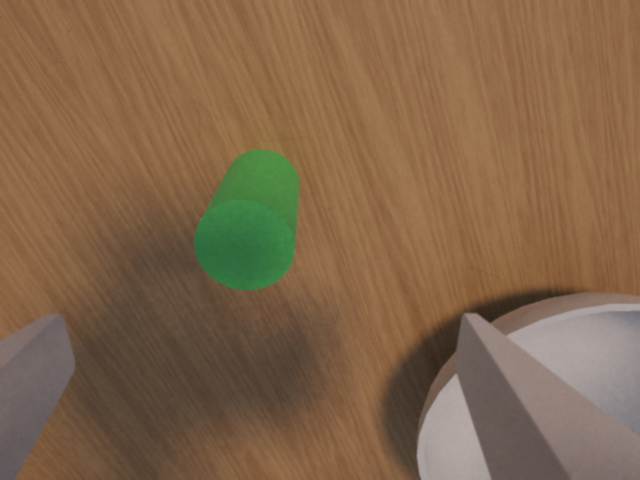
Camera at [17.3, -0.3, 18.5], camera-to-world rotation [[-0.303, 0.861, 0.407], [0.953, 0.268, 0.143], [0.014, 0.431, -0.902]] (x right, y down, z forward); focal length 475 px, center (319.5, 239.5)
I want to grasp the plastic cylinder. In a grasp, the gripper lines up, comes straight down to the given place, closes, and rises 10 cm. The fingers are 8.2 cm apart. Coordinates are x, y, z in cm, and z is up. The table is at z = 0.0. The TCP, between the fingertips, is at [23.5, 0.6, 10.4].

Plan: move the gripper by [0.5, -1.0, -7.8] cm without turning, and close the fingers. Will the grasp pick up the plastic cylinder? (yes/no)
yes

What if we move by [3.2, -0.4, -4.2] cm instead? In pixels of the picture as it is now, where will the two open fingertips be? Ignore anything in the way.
[110, 333] and [369, 333]

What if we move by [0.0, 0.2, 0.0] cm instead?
[78, 342] and [466, 341]

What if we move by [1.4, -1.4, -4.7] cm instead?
[91, 269] and [357, 269]

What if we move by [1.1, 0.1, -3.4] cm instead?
[124, 297] and [412, 296]

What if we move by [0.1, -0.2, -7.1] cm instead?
[157, 213] and [394, 213]

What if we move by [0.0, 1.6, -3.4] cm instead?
[183, 277] and [475, 277]

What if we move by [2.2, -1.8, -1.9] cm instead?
[22, 344] and [338, 343]
